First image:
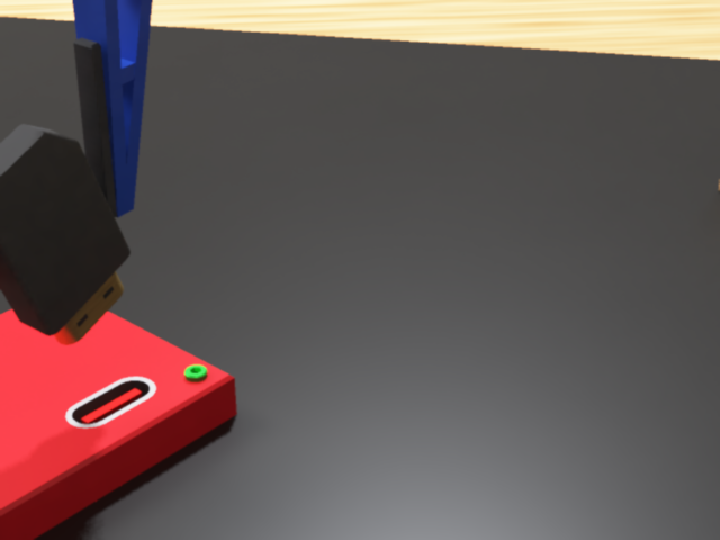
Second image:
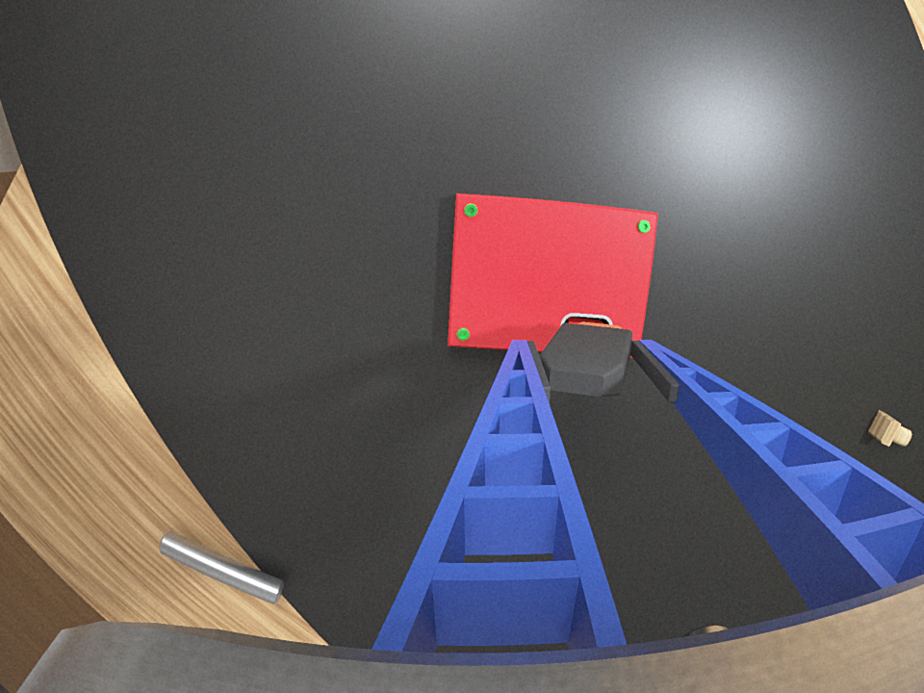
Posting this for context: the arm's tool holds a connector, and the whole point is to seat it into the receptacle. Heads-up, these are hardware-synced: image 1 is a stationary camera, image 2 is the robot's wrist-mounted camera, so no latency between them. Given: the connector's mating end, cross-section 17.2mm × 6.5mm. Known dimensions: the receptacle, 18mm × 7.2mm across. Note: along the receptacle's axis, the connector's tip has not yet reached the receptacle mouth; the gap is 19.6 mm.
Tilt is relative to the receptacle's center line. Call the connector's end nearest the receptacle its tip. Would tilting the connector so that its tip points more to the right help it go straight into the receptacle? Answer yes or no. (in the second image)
no
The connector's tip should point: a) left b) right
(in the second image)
a
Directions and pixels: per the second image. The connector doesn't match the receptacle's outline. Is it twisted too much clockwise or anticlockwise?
anticlockwise
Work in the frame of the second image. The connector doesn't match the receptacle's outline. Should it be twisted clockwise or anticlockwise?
clockwise
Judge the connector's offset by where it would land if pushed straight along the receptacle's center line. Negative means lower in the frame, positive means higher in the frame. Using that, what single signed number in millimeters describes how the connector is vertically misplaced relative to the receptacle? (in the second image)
+3.2 mm
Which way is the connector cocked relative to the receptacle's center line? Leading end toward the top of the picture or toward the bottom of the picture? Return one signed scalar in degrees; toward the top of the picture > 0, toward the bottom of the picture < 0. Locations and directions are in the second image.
2.8
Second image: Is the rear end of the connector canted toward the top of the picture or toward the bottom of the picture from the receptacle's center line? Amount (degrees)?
2.8° down
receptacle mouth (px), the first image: [111, 402]
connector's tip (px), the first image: [90, 312]
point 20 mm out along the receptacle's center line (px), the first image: [101, 316]
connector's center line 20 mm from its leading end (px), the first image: [53, 244]
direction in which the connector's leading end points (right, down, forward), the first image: [0.20, 0.65, 0.74]
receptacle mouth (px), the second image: [586, 326]
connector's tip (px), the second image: [599, 332]
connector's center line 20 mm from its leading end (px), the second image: [590, 352]
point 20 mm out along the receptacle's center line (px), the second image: [599, 342]
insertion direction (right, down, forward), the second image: [0.02, -0.30, 0.95]
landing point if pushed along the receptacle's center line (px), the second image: [587, 318]
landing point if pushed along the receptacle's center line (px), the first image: [100, 396]
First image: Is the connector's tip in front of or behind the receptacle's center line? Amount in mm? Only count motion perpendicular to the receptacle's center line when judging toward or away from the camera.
2.4 mm behind
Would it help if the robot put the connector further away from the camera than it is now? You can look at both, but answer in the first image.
No
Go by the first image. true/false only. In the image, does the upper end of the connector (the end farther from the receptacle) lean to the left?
true
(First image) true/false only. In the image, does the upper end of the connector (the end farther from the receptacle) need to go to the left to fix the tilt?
false
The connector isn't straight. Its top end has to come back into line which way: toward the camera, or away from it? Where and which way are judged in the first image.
away
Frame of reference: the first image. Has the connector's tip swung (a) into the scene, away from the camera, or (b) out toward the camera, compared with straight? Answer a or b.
a
